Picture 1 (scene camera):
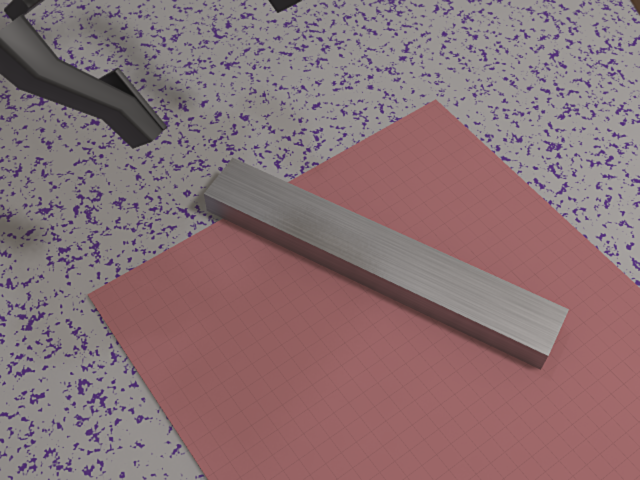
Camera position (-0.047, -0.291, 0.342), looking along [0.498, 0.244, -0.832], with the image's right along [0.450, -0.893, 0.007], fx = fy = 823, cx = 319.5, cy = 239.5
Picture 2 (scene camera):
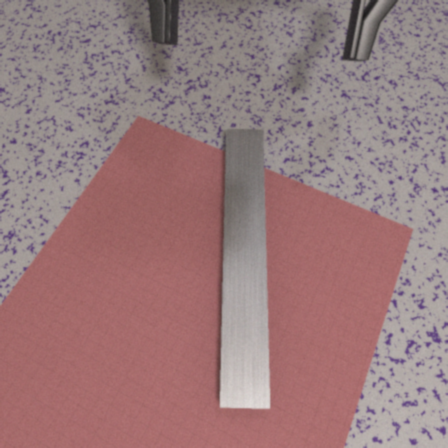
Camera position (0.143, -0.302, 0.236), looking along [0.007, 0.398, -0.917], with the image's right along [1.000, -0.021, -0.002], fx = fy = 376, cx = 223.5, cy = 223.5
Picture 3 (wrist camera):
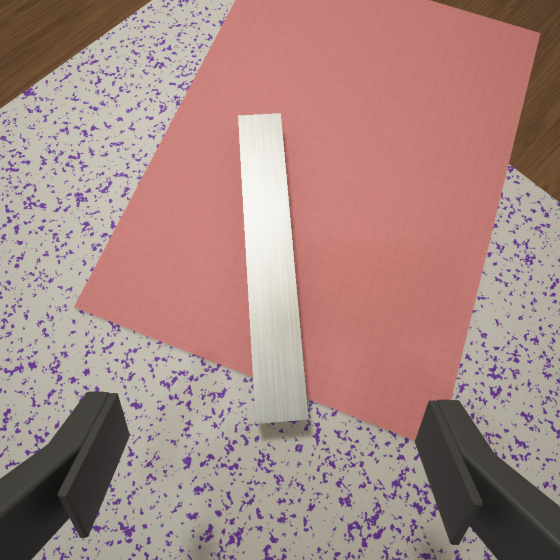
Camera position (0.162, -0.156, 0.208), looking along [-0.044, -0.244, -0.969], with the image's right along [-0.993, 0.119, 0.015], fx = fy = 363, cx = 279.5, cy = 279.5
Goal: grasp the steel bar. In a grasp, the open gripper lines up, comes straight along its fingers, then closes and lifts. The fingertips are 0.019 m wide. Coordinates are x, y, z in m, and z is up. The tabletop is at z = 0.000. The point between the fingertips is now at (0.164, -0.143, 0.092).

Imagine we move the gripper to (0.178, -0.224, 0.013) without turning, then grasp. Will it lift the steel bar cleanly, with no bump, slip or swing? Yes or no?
Yes

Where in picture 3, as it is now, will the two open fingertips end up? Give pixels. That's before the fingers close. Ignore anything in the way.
(153, 250) and (310, 254)
